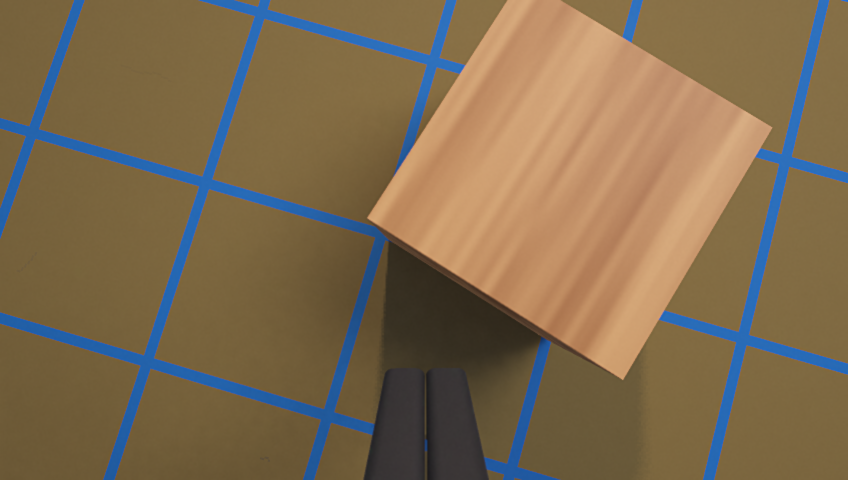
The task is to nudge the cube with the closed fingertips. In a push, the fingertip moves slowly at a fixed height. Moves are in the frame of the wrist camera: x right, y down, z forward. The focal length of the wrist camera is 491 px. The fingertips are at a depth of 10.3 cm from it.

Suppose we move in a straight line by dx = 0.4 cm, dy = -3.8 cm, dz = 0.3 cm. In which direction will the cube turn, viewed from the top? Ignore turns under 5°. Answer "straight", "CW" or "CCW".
CW

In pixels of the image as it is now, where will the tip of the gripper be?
(441, 219)

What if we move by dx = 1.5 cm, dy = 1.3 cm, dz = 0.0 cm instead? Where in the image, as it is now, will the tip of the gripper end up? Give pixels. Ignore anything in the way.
(499, 464)

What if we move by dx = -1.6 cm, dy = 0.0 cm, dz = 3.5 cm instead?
(366, 359)

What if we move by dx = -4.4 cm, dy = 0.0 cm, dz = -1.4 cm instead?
(184, 425)

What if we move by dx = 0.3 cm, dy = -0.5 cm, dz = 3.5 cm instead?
(435, 343)
